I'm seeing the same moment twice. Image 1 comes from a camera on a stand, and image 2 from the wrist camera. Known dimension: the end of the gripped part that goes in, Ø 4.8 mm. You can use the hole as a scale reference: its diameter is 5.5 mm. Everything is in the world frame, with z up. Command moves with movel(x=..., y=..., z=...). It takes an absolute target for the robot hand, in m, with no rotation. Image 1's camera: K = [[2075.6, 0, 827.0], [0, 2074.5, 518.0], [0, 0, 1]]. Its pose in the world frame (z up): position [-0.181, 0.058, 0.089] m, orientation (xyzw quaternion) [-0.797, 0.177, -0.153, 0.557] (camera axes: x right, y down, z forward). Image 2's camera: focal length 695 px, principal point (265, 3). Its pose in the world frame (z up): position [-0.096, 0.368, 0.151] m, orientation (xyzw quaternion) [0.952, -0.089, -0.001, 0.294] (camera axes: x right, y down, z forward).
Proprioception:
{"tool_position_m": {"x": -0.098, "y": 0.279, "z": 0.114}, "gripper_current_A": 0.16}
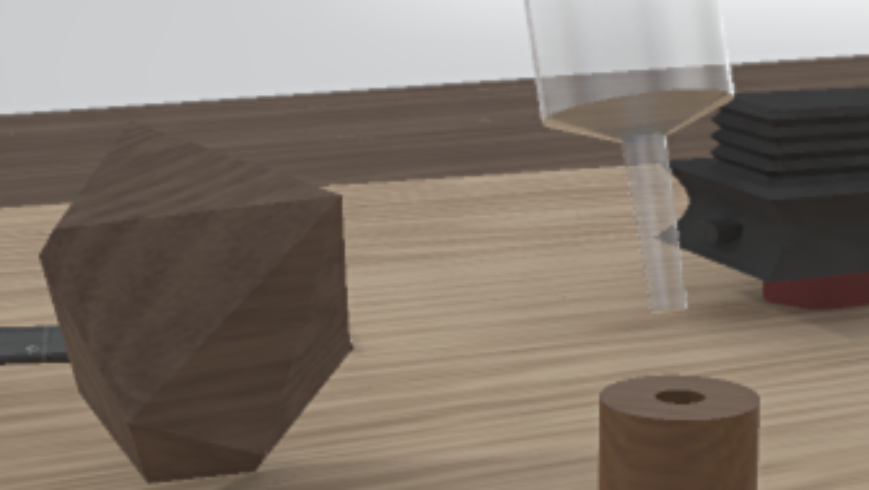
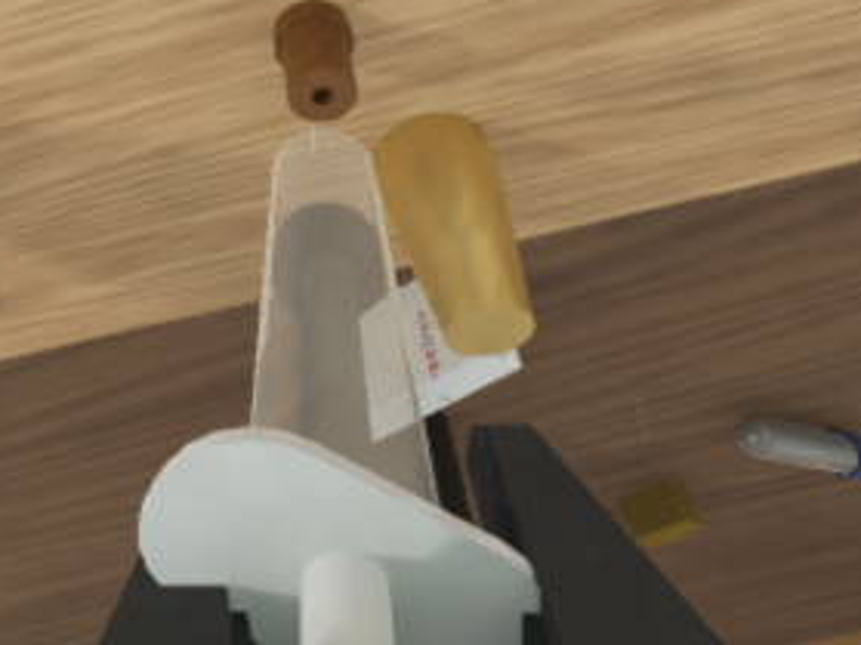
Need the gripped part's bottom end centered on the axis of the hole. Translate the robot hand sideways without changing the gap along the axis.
movel(x=-0.096, y=0.280, z=0.114)
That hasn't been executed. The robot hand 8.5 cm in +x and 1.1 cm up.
movel(x=-0.013, y=0.279, z=0.125)
